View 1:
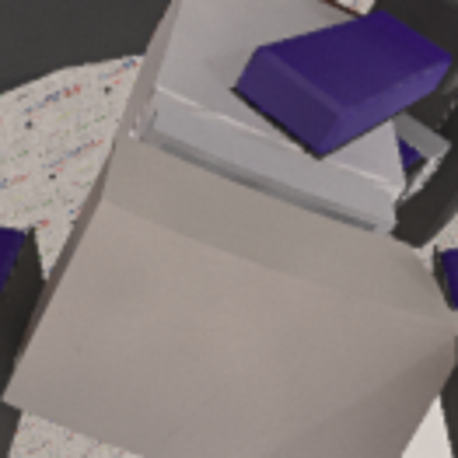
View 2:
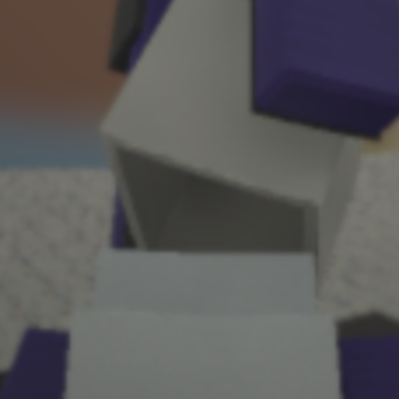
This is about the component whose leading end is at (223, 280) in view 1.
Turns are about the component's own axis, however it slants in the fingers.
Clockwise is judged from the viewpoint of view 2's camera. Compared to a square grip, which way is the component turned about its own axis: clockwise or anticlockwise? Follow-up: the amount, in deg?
25 degrees anticlockwise
